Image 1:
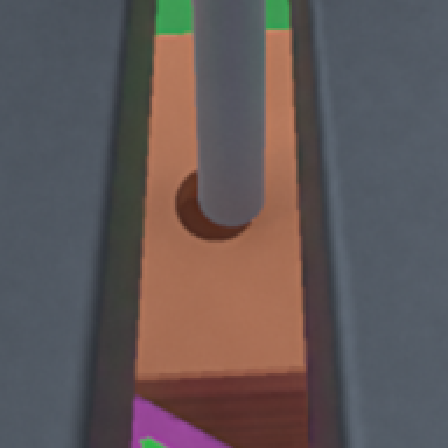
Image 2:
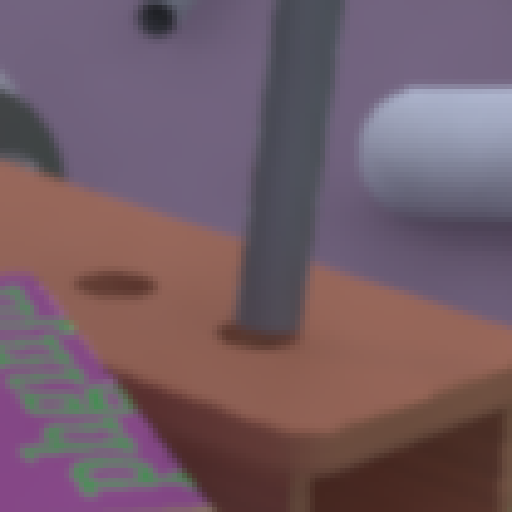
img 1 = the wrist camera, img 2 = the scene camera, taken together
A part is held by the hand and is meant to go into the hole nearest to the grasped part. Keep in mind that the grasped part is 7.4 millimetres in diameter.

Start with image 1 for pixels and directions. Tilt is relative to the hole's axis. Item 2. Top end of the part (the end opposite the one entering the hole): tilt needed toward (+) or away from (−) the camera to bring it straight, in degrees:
7°
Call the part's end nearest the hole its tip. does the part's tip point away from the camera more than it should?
no
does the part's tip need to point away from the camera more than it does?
yes
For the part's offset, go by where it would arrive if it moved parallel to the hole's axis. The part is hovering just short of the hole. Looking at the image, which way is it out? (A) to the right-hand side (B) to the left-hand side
A
